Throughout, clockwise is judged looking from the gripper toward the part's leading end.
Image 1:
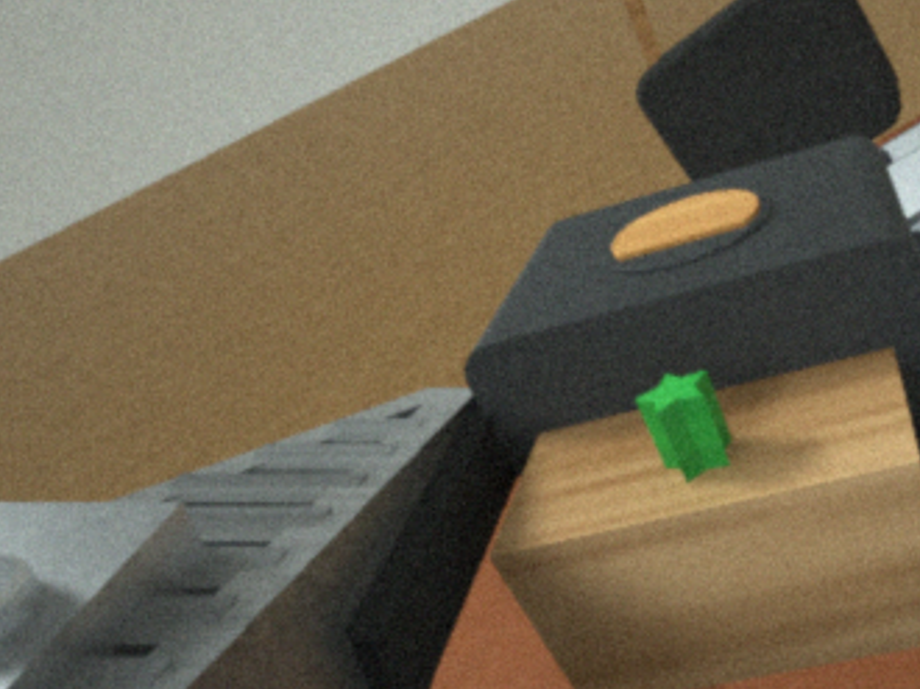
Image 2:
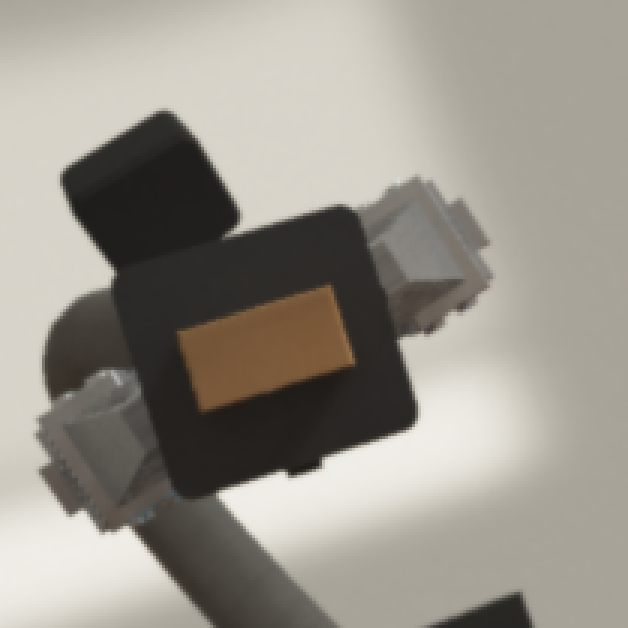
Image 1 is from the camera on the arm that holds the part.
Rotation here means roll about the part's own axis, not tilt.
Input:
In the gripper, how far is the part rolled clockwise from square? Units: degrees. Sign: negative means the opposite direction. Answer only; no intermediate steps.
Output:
-16
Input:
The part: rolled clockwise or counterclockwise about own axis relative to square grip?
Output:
Counterclockwise
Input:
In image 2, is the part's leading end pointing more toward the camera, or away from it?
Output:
Toward
